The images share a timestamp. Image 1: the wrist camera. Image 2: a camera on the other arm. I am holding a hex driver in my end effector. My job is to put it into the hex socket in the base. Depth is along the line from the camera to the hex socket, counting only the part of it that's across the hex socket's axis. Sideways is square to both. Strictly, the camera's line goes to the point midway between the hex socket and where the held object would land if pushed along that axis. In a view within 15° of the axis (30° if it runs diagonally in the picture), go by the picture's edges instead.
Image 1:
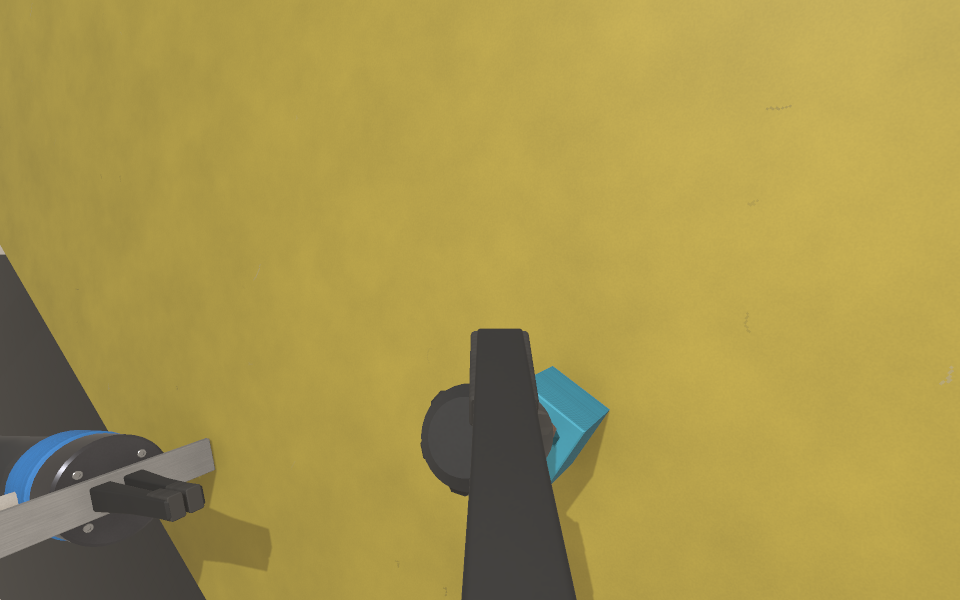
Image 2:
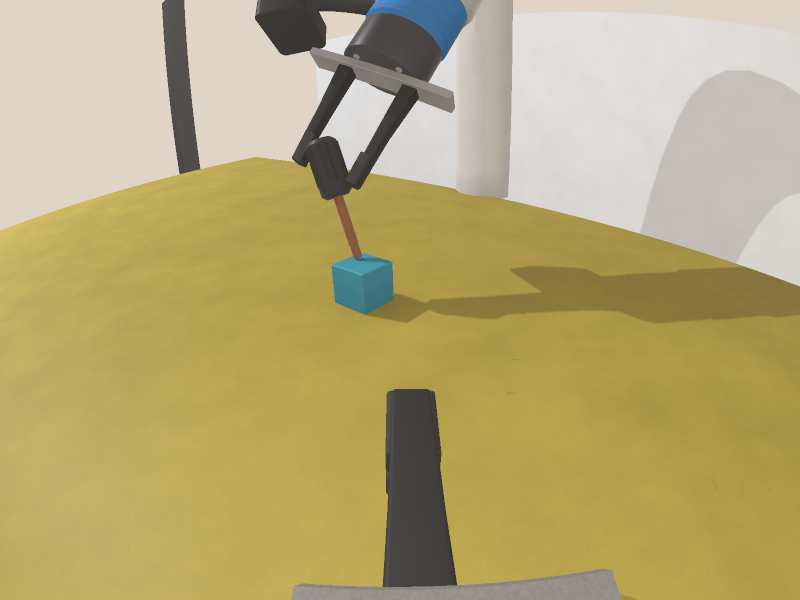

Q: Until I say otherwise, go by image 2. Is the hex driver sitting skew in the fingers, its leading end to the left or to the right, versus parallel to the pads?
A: Right
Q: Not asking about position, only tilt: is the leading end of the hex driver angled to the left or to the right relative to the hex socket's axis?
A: Right
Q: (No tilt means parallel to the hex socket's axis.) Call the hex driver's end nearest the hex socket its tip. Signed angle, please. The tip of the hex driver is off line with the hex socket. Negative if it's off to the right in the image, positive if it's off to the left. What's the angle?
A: -14°
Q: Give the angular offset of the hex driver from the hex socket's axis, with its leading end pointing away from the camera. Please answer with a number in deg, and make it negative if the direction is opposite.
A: -16
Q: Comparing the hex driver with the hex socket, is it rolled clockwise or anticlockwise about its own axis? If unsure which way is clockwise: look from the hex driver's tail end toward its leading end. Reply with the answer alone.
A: Anticlockwise
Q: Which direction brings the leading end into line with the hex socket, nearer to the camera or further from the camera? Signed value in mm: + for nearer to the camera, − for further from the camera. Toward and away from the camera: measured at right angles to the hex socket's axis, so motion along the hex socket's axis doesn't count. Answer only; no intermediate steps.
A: 0
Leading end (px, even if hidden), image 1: (547, 429)
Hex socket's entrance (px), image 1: (549, 436)
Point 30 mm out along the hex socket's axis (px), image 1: (510, 466)
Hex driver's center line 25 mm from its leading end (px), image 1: (531, 431)
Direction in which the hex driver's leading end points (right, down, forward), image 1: [0.32, 0.22, 0.92]
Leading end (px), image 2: (358, 257)
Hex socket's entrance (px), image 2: (362, 259)
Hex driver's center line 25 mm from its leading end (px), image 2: (346, 223)
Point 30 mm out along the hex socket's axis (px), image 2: (359, 217)
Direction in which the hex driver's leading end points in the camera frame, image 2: [0.30, 0.93, 0.21]
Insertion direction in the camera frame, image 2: [0.03, 0.88, 0.47]
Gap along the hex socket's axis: 1 mm
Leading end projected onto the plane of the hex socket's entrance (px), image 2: (358, 259)
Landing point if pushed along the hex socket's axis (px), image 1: (548, 428)
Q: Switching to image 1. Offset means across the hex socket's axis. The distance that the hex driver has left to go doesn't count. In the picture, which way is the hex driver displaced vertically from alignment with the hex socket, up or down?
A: Up
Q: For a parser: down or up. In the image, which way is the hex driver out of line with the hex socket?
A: up
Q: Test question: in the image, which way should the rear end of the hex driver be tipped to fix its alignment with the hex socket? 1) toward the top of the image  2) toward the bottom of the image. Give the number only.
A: 2
